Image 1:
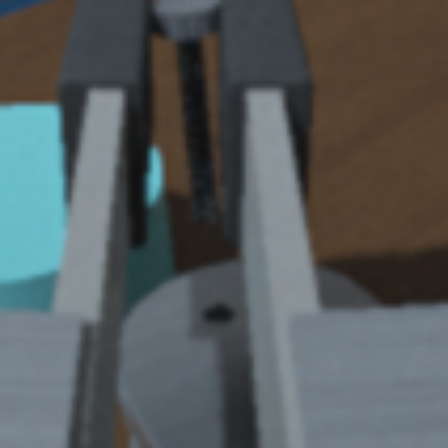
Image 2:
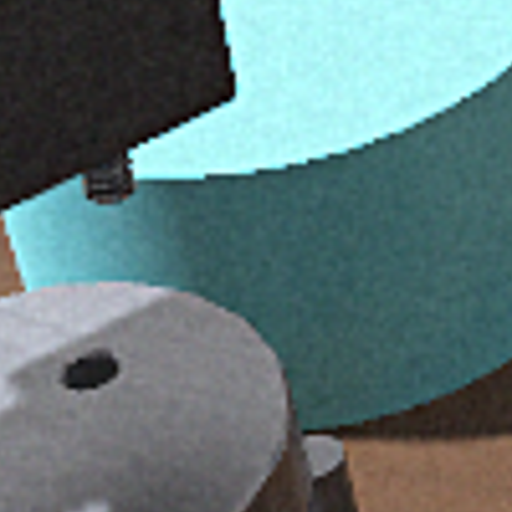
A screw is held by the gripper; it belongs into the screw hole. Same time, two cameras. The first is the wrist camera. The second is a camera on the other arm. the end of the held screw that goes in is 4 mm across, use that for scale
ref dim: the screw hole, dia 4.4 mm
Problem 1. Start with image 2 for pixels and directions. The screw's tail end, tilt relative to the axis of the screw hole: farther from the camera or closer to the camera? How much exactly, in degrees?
Unclear from this view: somewhere between 8.0° closer and 21.0° farther. I'd look again from closer, or from another side.
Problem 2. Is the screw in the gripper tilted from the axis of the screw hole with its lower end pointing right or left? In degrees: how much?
Hard to tell from this view: somewhere between 16.0° left and 13.0° right. I'd look again from closer, or from another side.
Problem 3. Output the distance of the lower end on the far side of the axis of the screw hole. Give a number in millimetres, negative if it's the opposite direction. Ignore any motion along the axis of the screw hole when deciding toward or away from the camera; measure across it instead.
+2.3
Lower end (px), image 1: x=206, y=216
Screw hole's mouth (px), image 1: x=219, y=312
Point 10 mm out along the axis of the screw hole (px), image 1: x=213, y=259
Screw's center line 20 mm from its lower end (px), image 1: x=193, y=86
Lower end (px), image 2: x=110, y=192
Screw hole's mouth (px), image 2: x=89, y=369
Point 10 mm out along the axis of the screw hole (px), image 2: x=58, y=265
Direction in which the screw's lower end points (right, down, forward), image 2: [0.09, 0.88, 0.46]
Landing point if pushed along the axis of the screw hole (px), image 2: x=150, y=333
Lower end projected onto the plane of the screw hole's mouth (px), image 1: x=213, y=288
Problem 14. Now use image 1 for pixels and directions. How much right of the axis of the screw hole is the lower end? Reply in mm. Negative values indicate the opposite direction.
-0.4
